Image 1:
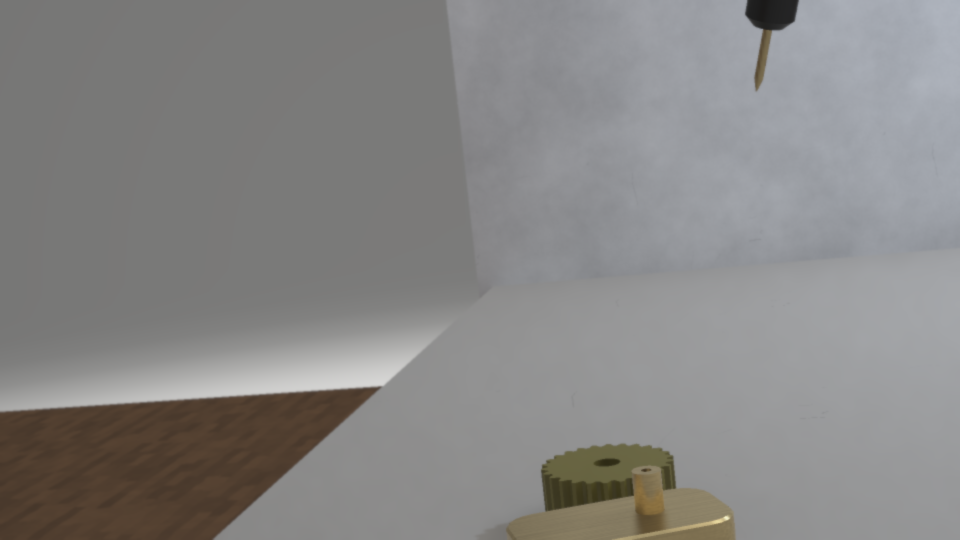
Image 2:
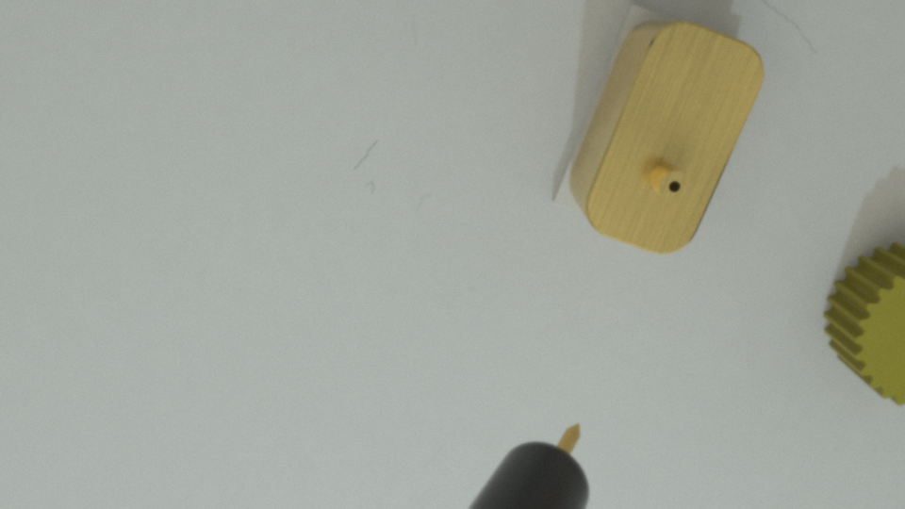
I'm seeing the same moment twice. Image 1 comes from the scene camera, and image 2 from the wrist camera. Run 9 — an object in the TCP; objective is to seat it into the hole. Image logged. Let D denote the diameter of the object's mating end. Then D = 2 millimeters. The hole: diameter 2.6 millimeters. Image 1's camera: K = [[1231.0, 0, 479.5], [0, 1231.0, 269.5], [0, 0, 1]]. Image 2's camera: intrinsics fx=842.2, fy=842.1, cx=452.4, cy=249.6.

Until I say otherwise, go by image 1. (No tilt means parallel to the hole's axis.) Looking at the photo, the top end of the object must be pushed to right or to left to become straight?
left

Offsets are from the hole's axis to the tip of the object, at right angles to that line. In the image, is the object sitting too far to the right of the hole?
Yes

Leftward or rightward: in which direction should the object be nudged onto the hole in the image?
Leftward

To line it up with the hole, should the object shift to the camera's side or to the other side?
the other side

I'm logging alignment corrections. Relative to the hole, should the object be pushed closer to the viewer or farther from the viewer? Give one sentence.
It should be pushed farther from the viewer.

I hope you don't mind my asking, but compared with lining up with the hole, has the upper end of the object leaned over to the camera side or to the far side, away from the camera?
Camera side
